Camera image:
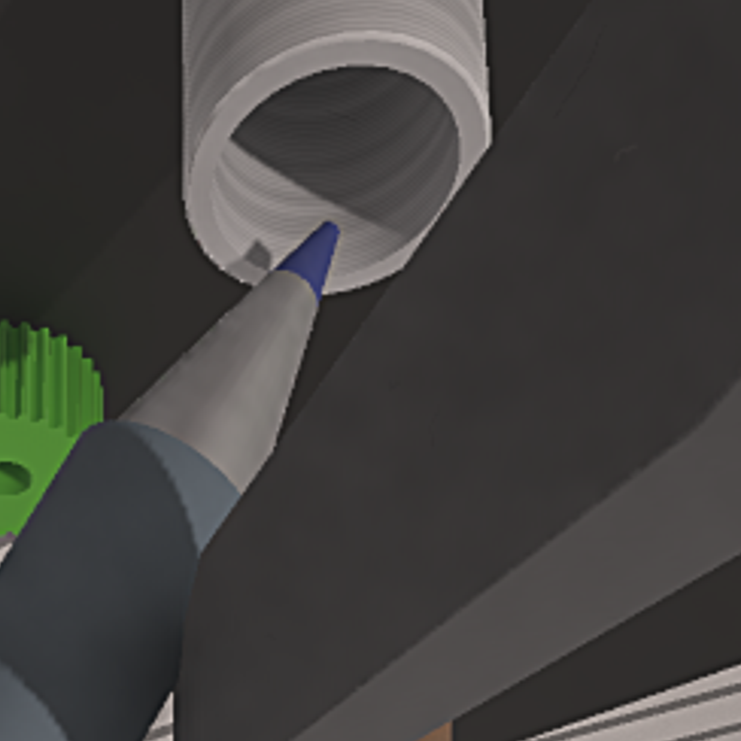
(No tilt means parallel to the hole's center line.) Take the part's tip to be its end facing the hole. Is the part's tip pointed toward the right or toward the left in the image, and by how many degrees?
Toward the right, 29°
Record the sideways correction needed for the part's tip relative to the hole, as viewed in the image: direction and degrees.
Left, 29°
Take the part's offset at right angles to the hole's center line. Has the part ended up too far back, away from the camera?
Yes
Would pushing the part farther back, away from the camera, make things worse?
Yes
